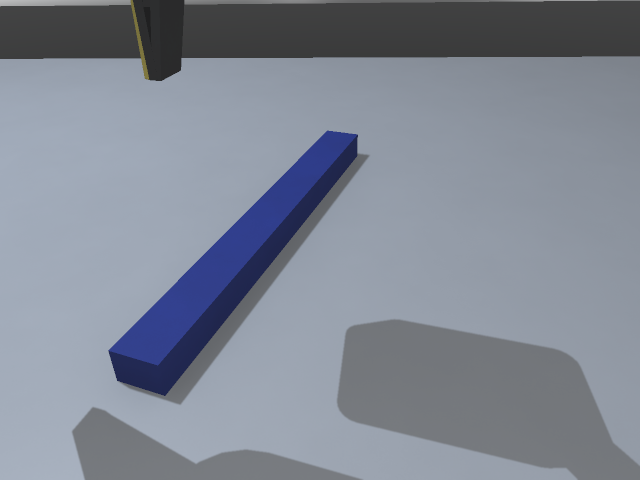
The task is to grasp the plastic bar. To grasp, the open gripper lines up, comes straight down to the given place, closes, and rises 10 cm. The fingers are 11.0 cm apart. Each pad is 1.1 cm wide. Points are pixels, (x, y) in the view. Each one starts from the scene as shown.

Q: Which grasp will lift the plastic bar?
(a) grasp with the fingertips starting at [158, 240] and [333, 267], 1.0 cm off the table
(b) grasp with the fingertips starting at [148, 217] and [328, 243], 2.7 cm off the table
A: (a)

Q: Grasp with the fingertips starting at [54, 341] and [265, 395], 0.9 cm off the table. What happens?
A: It's held firmly, and lifts cleanly.

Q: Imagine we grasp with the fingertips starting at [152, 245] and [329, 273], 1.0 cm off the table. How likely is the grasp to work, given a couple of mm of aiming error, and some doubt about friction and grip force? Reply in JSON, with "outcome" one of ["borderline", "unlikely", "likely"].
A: {"outcome": "likely"}

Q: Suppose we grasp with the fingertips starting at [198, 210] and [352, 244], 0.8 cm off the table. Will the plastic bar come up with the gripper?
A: Yes.

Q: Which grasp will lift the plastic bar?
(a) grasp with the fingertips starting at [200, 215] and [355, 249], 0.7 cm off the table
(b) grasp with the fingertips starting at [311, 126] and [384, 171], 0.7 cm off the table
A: (a)

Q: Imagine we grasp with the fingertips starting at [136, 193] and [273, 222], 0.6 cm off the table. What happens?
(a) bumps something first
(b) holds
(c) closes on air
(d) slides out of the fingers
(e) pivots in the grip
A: a

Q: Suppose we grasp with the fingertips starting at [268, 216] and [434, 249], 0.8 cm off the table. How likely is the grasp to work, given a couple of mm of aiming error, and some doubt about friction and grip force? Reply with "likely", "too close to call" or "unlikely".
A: unlikely

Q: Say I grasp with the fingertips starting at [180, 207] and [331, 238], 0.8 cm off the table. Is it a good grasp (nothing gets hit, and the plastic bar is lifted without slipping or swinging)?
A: Yes.
